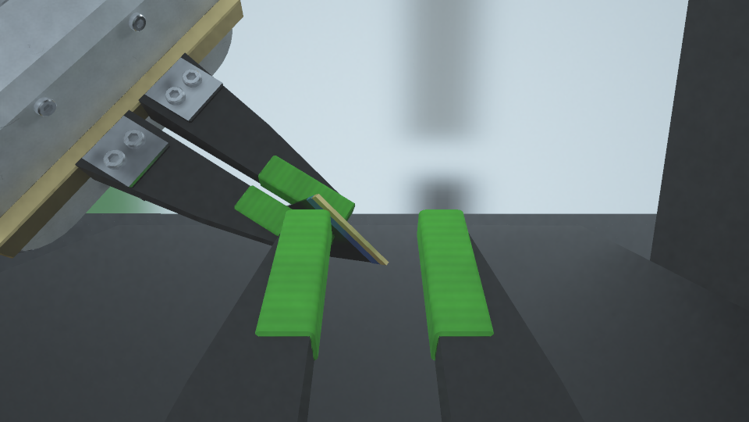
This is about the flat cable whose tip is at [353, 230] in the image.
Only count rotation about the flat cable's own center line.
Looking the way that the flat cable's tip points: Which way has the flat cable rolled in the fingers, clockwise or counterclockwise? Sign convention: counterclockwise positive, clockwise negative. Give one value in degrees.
7
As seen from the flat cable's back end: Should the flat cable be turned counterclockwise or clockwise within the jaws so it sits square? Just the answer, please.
clockwise
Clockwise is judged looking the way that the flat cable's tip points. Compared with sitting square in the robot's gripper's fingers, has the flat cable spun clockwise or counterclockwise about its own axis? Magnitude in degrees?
7° counterclockwise
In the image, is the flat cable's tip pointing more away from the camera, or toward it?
toward
